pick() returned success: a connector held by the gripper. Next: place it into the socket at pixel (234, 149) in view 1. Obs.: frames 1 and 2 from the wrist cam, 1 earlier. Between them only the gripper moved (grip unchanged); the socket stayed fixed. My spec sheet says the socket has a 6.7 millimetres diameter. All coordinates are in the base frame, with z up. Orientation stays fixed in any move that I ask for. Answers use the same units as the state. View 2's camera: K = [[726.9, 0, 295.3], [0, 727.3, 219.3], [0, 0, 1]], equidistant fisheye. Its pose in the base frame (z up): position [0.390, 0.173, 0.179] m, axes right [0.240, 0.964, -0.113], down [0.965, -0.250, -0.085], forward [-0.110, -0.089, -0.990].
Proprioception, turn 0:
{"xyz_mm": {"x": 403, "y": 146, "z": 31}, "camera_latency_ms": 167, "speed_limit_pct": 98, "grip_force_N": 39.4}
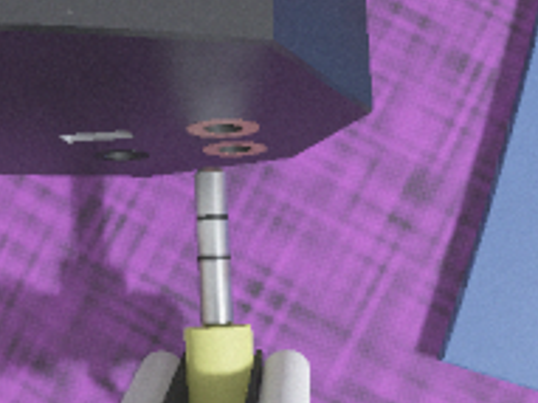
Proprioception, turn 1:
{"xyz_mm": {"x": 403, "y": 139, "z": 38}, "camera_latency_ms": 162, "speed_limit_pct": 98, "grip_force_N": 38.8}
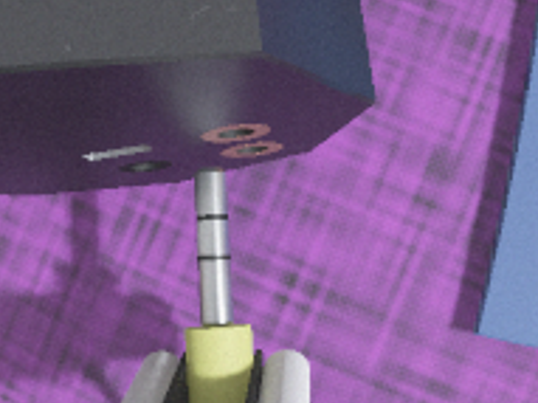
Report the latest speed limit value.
98%
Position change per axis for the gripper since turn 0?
{"x": 0, "y": -7, "z": 7}
